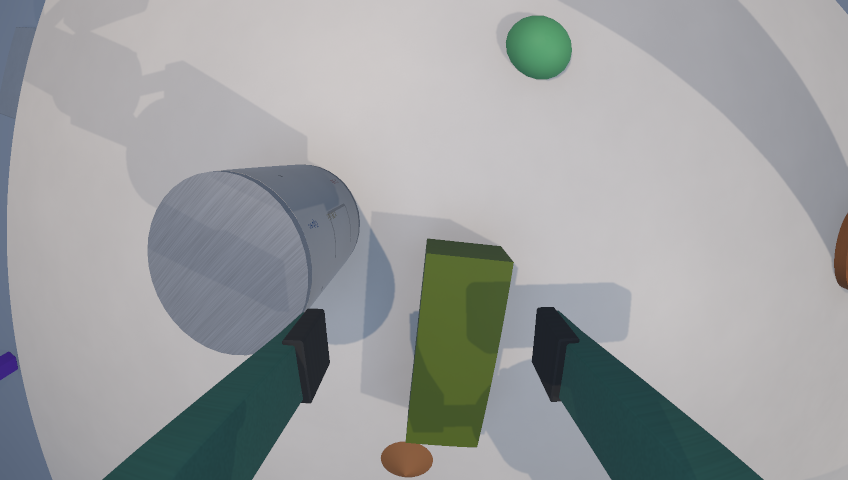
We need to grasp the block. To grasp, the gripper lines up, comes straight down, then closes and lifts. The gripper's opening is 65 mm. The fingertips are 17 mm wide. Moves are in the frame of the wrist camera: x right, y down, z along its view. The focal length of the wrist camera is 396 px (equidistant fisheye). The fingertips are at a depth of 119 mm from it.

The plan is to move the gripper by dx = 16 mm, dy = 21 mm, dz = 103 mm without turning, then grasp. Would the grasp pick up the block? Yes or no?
Yes

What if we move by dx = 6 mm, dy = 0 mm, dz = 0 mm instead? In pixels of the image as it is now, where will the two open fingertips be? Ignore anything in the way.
(346, 337) and (551, 334)

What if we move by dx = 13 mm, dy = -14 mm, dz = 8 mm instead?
(370, 289) and (564, 286)

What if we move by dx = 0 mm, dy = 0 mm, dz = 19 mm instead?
(339, 324) and (519, 323)

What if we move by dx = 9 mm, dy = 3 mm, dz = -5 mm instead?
(351, 352) and (564, 347)
